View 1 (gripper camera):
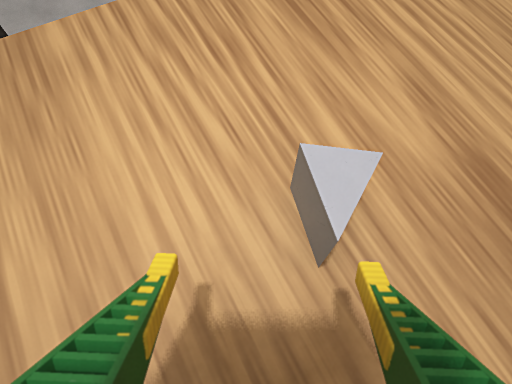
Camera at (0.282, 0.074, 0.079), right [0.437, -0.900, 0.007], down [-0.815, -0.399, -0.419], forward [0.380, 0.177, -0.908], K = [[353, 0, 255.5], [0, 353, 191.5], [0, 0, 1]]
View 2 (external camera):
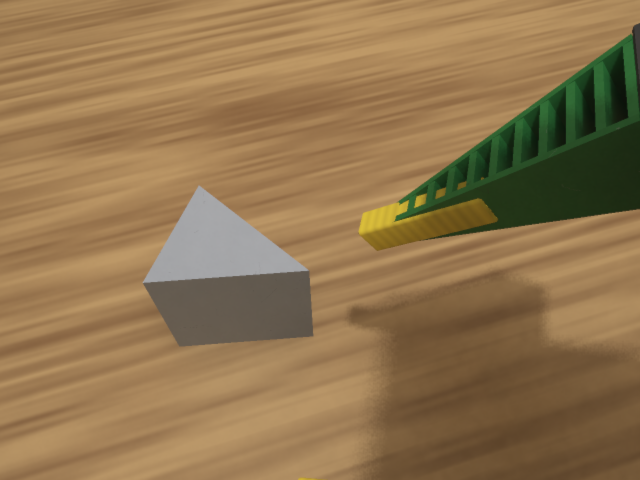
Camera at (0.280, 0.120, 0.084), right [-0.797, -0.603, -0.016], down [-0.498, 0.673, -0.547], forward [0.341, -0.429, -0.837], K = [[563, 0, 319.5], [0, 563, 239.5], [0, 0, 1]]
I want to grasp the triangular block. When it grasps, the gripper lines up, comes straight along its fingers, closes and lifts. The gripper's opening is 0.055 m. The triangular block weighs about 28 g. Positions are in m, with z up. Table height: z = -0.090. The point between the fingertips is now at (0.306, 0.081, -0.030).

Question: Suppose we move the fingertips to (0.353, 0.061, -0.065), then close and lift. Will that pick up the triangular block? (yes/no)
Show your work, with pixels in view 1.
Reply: Open fingertips: (288, 205) and (413, 210)
Their height above the table: 0.025 m
Way in: clear.
The fingers overlap it by 0.028 m from their tips.
Width at the pads: 0.018 m
Once gripped, the pads press on it about 25° from head-on.
Weight: about 28 g
Center of mass: (329, 198)
The pads can hold that.
Answer: yes

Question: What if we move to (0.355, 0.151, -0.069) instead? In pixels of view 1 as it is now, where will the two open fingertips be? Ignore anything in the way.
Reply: (123, 133) and (233, 137)

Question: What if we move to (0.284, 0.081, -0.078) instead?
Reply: (173, 339) and (307, 345)

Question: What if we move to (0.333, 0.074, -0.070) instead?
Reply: (241, 236) and (367, 241)

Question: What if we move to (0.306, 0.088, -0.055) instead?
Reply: (173, 270) and (319, 276)
